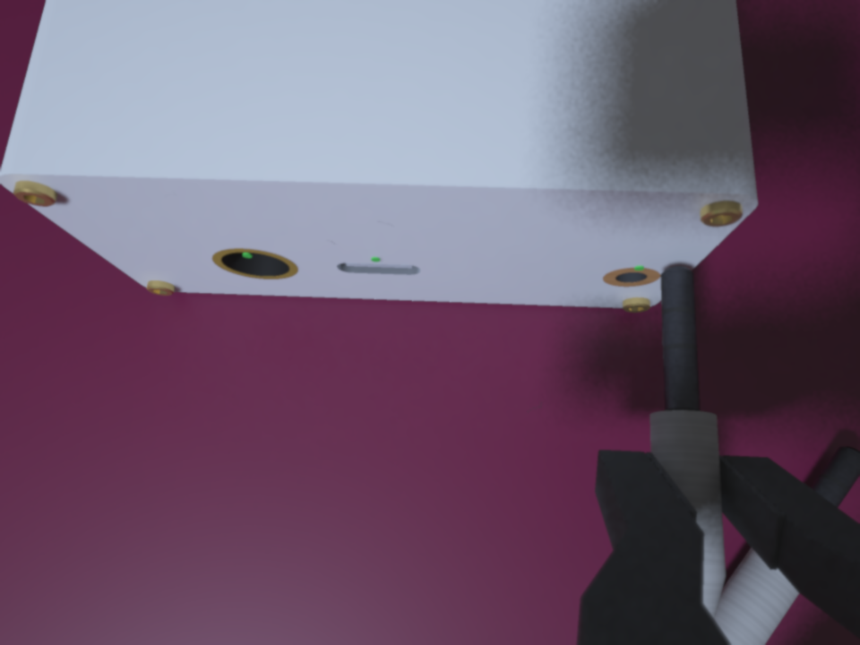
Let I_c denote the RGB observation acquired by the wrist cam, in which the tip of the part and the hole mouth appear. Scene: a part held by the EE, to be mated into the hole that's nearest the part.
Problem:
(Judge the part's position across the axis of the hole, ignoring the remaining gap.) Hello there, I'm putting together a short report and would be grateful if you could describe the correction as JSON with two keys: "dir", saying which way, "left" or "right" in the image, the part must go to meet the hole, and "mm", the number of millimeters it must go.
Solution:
{"dir": "left", "mm": 9.2}
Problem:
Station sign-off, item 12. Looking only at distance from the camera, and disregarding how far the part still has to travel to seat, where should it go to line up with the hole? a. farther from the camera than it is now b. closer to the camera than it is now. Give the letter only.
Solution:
a
